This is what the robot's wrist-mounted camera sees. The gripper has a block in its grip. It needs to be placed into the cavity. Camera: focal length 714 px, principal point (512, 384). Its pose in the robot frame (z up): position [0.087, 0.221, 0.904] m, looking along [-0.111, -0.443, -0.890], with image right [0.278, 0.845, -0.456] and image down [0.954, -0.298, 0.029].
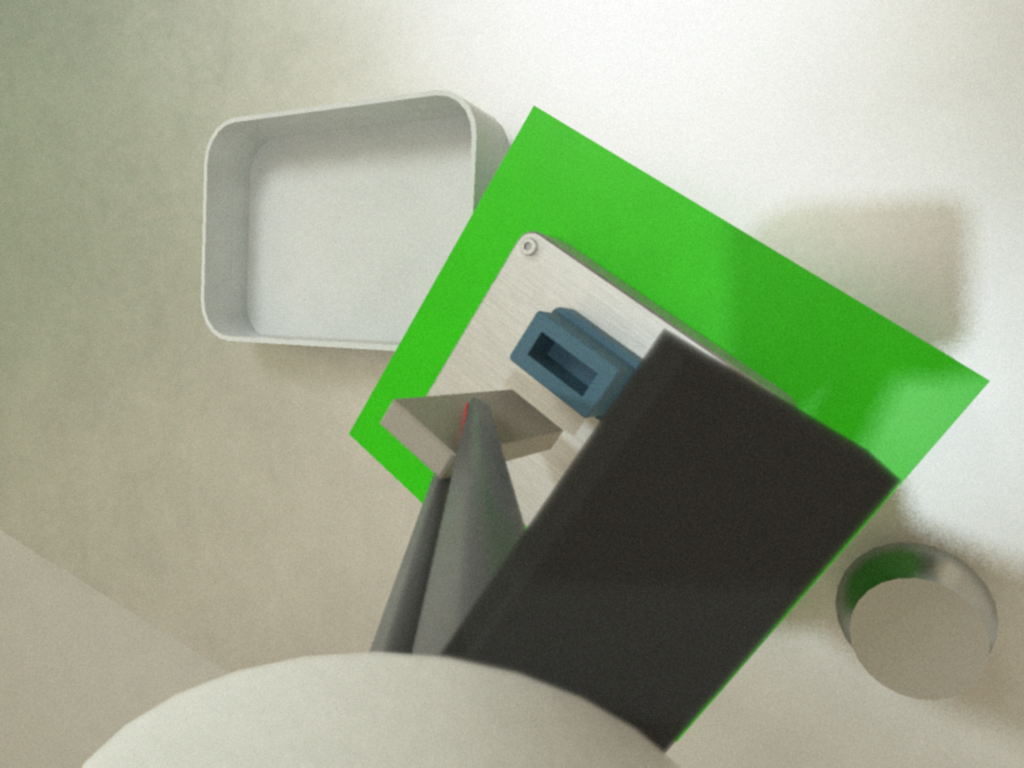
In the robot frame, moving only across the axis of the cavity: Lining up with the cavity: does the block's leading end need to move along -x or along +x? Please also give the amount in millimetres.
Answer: -x, 12 mm
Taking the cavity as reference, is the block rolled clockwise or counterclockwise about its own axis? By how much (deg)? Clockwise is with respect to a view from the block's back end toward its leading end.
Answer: 0 deg
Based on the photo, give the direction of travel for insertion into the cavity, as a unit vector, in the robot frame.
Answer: [0.00, 0.00, -1.00]
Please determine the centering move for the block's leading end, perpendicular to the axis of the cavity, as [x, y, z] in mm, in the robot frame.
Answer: [-12.4, 12.8, 0.0]
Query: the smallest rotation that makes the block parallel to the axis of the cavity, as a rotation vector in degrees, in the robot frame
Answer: [0, 0, 0]
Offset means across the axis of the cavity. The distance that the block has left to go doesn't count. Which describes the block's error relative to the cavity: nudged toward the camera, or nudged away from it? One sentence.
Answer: It's nudged away from the camera.
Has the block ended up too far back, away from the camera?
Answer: Yes
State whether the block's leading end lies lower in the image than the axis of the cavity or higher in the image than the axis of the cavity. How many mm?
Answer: Lower, 15 mm
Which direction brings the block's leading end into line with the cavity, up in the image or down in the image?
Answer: Up
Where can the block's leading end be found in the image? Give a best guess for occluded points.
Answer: (532, 418)
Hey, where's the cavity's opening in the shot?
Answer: (561, 363)
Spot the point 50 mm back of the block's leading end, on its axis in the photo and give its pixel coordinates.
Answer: (436, 435)
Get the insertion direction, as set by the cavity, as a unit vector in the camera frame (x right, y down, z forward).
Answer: [0.46, -0.03, 0.89]
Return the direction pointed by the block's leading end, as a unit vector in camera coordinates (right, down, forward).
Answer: [0.46, -0.03, 0.89]
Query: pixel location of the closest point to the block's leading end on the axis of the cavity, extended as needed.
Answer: (559, 363)
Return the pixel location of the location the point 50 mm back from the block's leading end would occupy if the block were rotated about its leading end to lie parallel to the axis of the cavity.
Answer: (436, 434)
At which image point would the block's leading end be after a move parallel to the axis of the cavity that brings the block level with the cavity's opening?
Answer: (535, 418)
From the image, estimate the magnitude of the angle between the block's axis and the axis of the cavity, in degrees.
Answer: 0 deg
